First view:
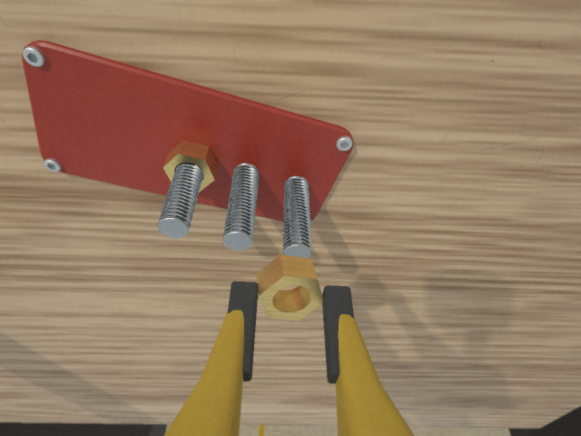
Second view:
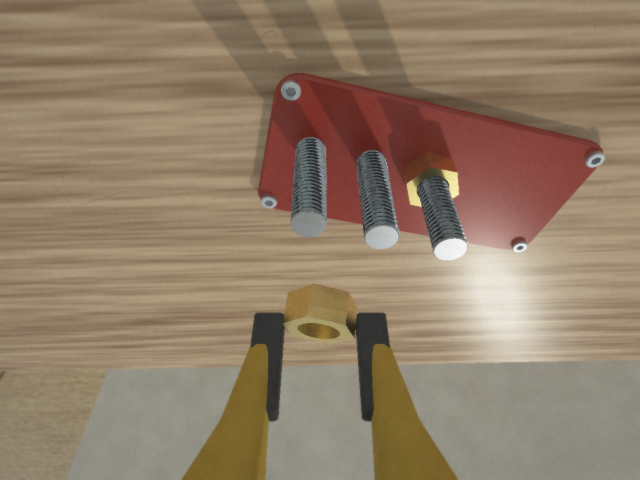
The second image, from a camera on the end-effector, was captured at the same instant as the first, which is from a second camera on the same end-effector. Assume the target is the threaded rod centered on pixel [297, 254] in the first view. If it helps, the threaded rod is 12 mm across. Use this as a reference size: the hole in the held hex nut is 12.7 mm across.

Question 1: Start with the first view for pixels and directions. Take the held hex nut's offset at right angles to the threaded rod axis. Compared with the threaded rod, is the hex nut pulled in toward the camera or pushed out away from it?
Pulled in

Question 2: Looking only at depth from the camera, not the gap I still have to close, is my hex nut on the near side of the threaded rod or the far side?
It's on the near side.

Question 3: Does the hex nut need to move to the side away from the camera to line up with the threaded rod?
Yes

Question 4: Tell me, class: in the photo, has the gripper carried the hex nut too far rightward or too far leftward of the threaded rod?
It has carried it too far leftward.

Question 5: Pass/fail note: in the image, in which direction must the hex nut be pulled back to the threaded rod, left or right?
Right

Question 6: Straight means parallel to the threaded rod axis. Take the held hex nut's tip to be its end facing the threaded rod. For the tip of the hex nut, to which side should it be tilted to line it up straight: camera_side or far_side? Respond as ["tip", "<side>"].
["tip", "camera_side"]

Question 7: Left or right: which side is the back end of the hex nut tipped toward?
Right
